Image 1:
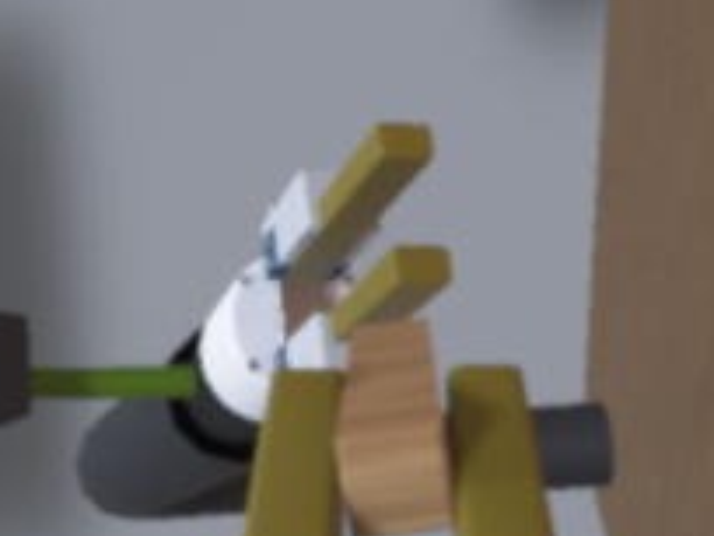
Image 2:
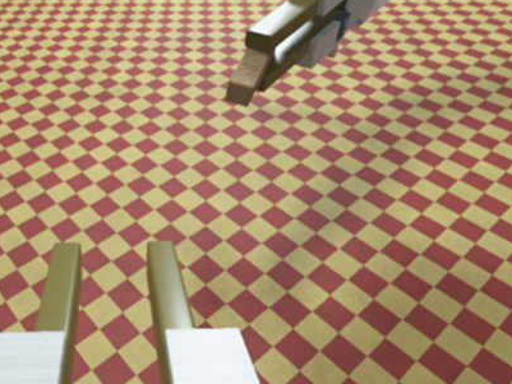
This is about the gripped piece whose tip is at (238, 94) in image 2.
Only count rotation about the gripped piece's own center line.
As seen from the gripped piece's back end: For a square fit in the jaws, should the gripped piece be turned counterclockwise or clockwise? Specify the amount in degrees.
8 deg clockwise

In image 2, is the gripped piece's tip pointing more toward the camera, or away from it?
toward
